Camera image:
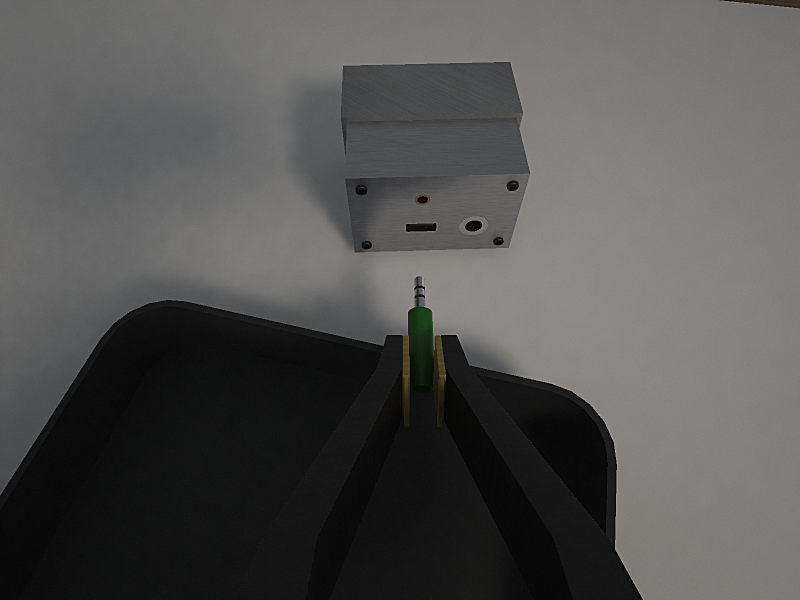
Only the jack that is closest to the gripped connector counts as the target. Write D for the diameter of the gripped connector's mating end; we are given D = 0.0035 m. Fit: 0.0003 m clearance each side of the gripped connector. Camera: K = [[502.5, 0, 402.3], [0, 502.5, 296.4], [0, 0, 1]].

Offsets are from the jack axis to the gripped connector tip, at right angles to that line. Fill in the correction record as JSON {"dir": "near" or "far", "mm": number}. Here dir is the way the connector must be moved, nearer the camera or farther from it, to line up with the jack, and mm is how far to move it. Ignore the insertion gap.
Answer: {"dir": "far", "mm": 3.2}
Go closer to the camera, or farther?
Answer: Farther.
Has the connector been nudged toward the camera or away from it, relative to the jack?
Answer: Toward it
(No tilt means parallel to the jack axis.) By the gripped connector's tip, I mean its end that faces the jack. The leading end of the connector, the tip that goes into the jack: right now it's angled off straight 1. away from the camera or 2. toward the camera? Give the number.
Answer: 1
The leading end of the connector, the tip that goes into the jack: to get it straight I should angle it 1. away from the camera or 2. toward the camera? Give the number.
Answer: 2
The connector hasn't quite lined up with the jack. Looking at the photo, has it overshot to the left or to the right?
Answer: It has overshot to the left.
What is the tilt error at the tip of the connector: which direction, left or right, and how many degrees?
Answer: Right, 2°
